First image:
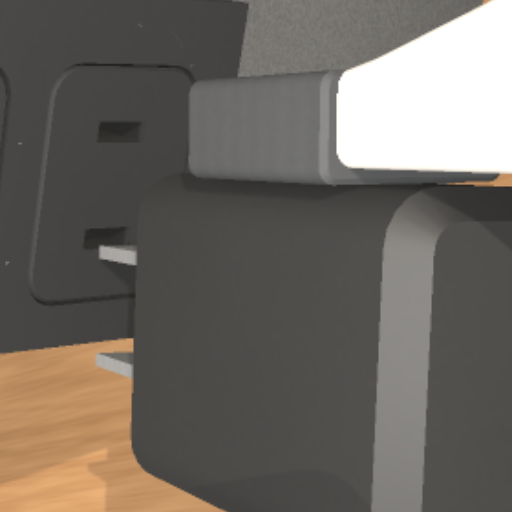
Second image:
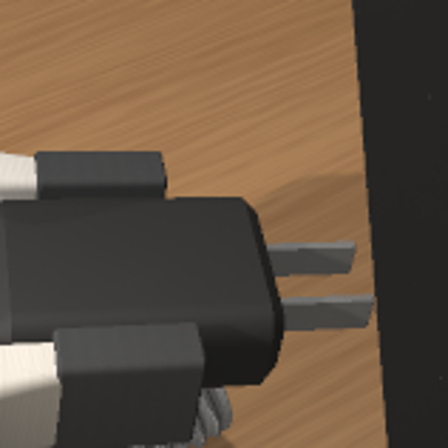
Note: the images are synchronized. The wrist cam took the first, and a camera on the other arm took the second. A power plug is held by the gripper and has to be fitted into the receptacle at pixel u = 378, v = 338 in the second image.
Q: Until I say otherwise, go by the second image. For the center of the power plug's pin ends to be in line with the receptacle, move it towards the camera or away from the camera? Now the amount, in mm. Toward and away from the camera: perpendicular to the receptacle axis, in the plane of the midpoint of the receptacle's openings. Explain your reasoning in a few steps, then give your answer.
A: The second image: leading end at x=361, y=283, receptacle at x=378, y=338
The first image: leading end at x=120, y=304, receptacle at x=114, y=185
Let g be the gap along the axis, d the offset away from the second image's camera, and s the offset downward in the second image
s ≈ -9.1 mm
In the second image it looks 2.1 mm out along the axis: 1.0 g = 2.1
In the first image it looks 5.3 mm out along the axis: 0.69 g + 0.64 d + 0.34 s = 5.3
Solving: g = 2.1 mm, d = 10.9 mm
So: 10.9 mm towards
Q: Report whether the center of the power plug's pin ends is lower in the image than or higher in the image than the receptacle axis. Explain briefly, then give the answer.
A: Leading end at x=361, y=283, receptacle at x=378, y=338
Gap along the axis ≈ 2.1 mm
Pushed straight in, it lands at x=374, y=282
Its miss has a component of 56.2 px up in the image
Scale that way ≈ 6.14 px/mm
Offset = 56.2 / 6.14 = 9.2 mm
So: higher
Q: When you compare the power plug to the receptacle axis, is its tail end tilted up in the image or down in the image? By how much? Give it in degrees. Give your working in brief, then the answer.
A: Leading end at x=361, y=283
50 mm back along its center line: x=61, y=294
If it were straight, that would be at x=66, y=310
The difference has a component of 13.8 px up in the image
At about 6.23 px/mm, that's 13.8 / 6.23 = 2.2 mm
Its tail end leans asin(2.2 / 50) = 3° that way, so its leading end points down in the image
So: 3° up
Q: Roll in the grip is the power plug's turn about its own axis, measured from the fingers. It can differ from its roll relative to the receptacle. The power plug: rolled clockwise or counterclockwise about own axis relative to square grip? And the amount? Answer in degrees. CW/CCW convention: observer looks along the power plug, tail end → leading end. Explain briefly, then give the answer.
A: Across its leading end, its midline runs from x=352, y=254 to x=372, y=314
Square in the fingers, that would run from x=351, y=255 to x=372, y=313
So it's rolled about 2° clockwise
So: 2° clockwise
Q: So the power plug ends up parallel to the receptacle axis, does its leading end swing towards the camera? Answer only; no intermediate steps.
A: yes
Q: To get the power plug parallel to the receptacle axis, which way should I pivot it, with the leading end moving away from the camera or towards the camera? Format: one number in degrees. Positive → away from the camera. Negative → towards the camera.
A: -19
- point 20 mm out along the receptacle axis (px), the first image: x=241, y=227
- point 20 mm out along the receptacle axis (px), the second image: x=255, y=350
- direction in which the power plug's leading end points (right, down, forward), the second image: [0.93, 0.02, 0.36]
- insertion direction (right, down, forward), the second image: [1.00, -0.08, 0.05]
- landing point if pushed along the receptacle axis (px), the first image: x=109, y=299
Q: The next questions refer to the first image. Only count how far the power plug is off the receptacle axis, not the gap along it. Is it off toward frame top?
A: No
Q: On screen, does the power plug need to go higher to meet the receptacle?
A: Yes
